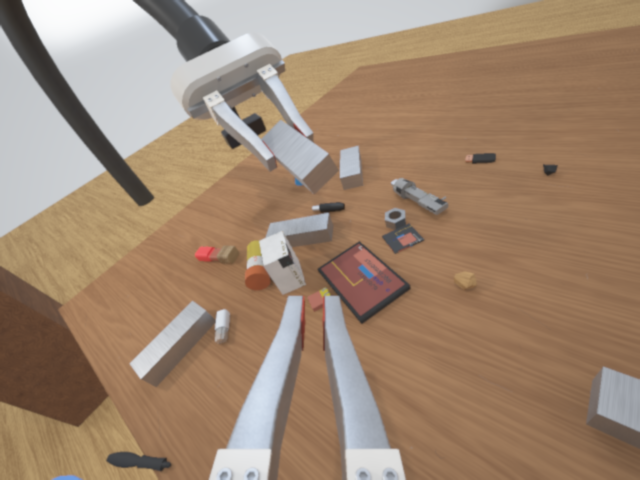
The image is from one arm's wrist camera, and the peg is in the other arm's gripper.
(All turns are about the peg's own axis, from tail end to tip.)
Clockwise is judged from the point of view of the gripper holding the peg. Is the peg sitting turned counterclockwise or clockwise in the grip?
Clockwise
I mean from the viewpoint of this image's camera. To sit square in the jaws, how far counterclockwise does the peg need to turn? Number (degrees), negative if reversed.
-16
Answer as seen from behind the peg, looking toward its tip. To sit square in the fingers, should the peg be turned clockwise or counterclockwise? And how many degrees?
Counterclockwise, 16°
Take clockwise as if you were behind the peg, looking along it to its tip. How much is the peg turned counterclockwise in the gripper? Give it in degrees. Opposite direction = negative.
-16
